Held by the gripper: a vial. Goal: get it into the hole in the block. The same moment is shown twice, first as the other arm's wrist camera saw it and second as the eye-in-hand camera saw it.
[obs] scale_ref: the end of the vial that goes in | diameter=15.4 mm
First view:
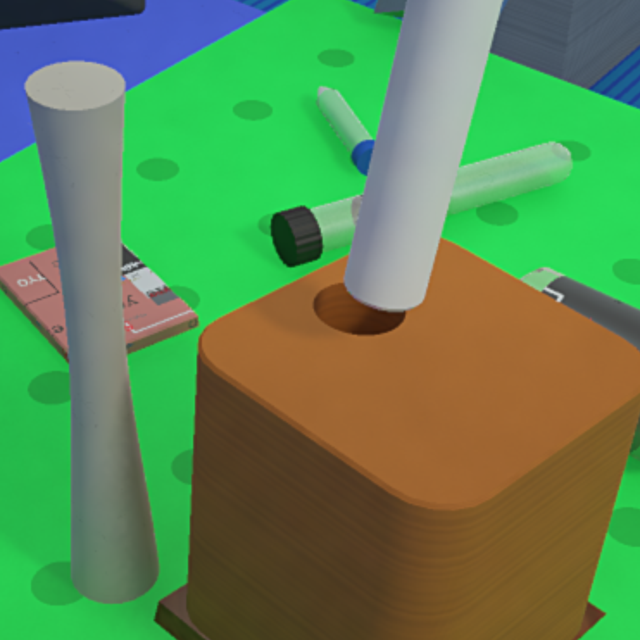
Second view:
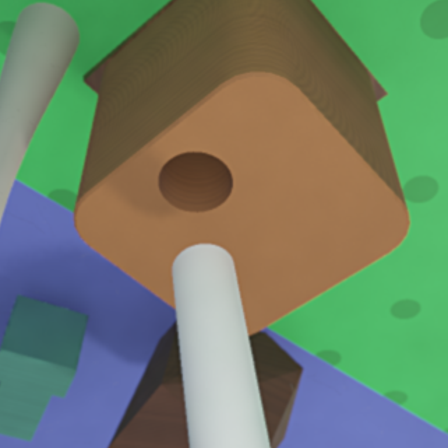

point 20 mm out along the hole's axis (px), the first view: (370, 222)
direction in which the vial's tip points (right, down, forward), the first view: [-0.22, 0.82, 0.53]
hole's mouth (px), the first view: (359, 308)
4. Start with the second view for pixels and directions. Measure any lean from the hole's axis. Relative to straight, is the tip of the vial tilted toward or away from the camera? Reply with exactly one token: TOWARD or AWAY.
AWAY
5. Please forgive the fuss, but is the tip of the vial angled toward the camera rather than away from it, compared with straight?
No
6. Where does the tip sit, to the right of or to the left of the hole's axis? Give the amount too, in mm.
right, 2 mm
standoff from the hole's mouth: 14 mm
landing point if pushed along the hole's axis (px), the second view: (203, 229)
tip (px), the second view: (202, 266)
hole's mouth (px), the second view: (195, 183)
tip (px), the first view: (383, 291)
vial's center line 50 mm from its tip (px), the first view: (445, 38)
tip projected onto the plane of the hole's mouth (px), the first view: (374, 353)
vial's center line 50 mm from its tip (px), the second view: (226, 422)
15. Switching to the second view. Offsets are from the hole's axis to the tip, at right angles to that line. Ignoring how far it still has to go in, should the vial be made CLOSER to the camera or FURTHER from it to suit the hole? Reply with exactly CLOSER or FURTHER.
CLOSER
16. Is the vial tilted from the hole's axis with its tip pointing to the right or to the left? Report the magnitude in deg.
left, 6°
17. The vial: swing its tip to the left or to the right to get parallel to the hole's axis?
right
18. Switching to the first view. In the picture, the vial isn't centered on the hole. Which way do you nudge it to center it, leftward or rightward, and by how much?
Leftward, 4 mm
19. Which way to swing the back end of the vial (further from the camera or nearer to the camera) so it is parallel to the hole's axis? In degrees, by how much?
nearer, 5°
